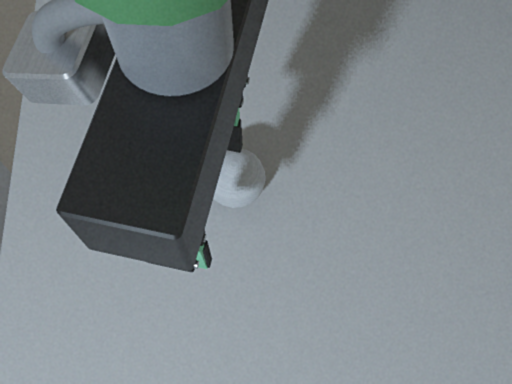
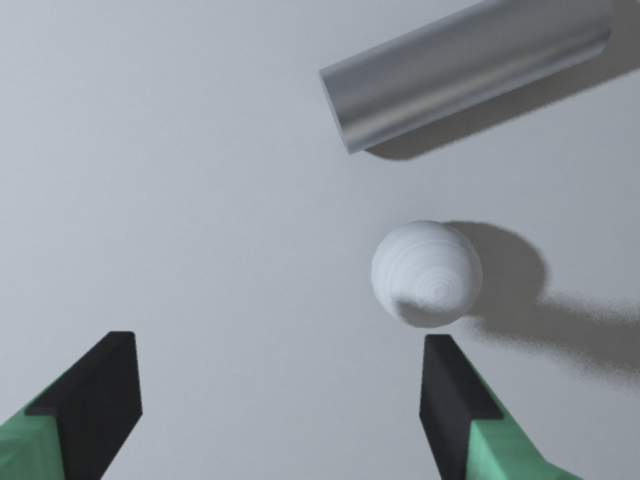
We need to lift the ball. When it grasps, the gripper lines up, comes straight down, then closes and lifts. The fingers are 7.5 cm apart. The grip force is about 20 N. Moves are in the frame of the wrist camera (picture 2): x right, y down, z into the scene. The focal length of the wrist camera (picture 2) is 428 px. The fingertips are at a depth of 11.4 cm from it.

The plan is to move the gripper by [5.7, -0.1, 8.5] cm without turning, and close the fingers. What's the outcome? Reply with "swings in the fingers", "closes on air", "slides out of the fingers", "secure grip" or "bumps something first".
secure grip

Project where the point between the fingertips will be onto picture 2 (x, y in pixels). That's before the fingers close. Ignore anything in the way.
[419, 314]

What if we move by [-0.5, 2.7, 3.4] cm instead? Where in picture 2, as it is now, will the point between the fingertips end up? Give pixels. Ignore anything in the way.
[276, 420]

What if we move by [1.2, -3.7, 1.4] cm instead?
[326, 236]

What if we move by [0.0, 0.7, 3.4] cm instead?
[289, 364]

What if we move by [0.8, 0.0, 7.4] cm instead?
[315, 322]
